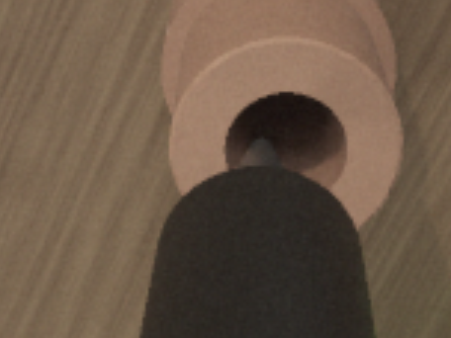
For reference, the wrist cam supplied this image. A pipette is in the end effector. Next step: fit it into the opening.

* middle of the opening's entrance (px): (286, 150)
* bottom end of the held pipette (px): (261, 148)
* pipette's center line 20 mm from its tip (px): (259, 246)
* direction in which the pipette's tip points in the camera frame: [0.02, -0.29, 0.96]
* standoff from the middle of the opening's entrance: 4.3 mm
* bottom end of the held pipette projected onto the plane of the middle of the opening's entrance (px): (260, 130)
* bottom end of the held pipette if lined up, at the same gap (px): (287, 168)
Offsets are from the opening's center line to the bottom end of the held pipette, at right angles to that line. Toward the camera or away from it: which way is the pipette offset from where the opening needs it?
Toward
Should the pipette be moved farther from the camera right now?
Yes
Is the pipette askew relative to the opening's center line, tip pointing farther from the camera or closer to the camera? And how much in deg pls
1° farther
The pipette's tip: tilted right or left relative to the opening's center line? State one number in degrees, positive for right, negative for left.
1
